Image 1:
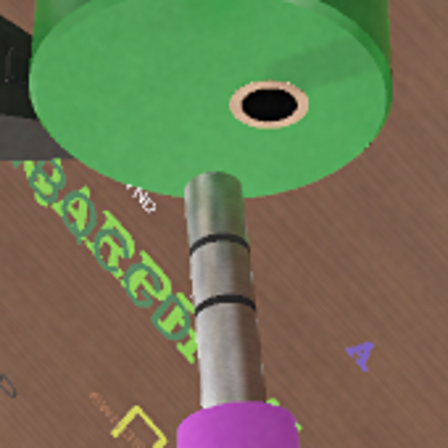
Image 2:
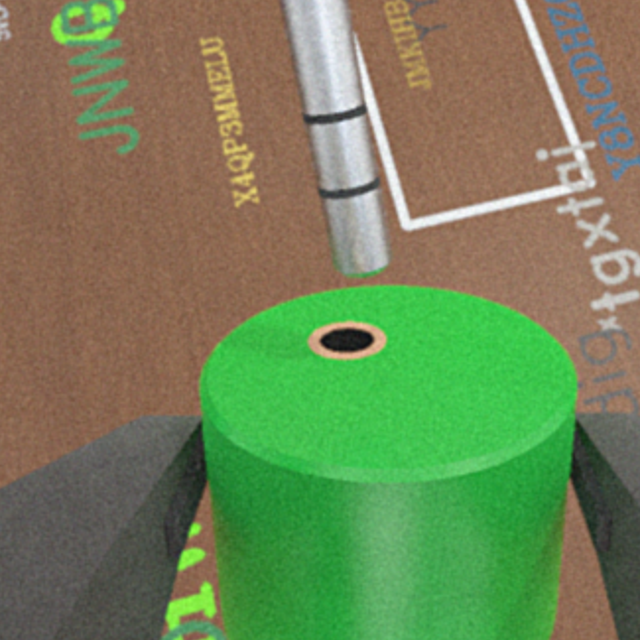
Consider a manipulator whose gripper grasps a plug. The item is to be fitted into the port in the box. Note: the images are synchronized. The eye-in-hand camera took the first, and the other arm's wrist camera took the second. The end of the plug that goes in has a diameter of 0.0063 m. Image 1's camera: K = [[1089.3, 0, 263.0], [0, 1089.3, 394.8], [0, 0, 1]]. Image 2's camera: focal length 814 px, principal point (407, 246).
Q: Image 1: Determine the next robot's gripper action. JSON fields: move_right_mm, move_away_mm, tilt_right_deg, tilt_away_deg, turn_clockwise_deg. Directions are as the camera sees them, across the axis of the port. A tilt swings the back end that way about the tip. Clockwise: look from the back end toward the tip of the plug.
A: {"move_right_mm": 6.3, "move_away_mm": 2.0, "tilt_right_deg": -5, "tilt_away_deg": 7, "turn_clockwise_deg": 0}
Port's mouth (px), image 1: (269, 105)
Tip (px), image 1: (212, 184)
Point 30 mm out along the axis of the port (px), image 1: (270, 345)
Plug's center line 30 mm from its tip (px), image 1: (237, 429)
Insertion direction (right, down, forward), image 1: [0.00, -0.94, 0.35]
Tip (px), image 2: (364, 268)
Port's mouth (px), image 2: (347, 340)
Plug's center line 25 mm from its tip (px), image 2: (318, 27)
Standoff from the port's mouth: 11.7 mm
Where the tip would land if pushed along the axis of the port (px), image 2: (366, 366)
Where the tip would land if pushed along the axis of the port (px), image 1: (214, 94)
